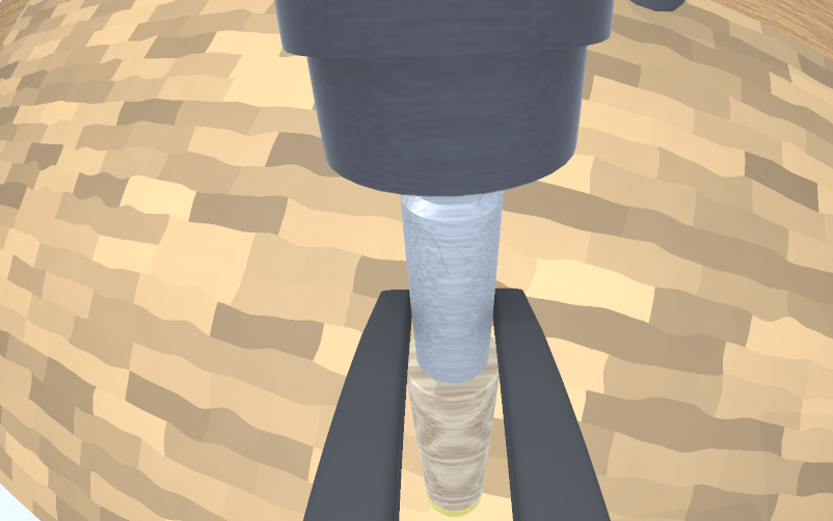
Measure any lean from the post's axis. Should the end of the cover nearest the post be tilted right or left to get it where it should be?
left

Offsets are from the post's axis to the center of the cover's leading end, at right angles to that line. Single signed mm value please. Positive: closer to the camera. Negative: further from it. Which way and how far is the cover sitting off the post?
24

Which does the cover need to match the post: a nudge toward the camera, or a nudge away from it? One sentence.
It needs a nudge away from the camera.
